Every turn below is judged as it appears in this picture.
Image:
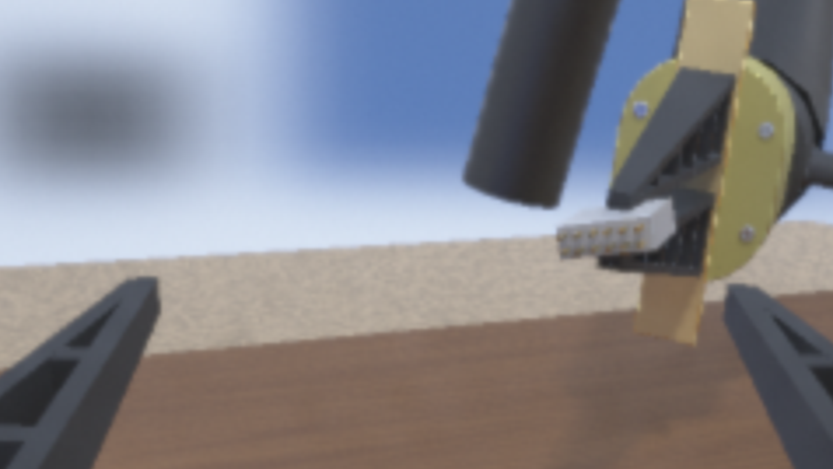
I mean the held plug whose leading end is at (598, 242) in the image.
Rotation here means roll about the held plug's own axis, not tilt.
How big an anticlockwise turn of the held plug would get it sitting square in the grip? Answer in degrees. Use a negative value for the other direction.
-17
